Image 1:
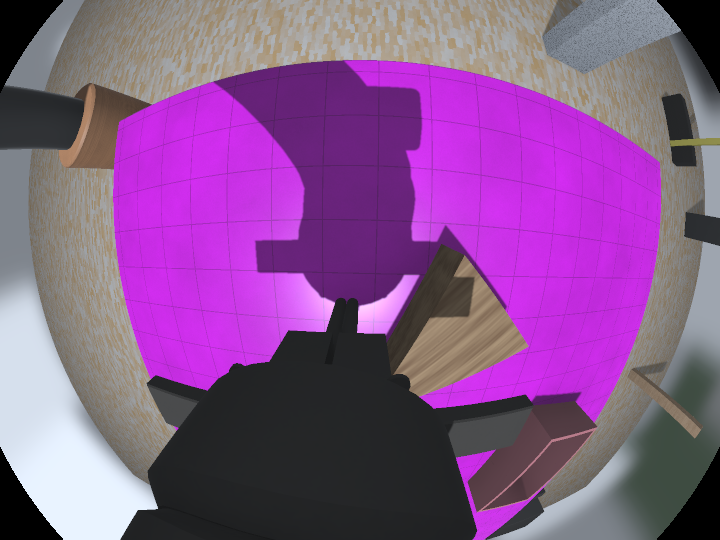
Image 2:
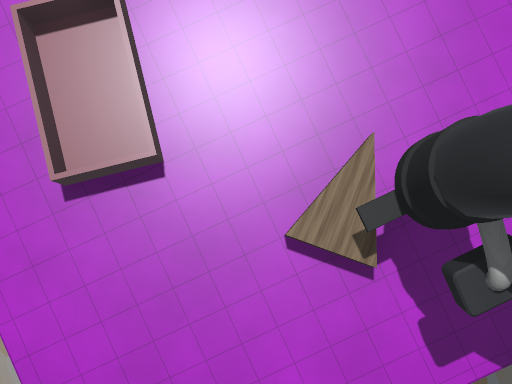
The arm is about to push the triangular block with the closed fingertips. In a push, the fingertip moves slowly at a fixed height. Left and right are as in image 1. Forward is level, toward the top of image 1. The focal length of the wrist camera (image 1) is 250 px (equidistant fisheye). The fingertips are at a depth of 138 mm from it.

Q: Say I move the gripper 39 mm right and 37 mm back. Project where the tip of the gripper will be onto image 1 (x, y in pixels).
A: (410, 364)

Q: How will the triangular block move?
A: It slides, and turns counterclockwise by about 30° (seen from above).
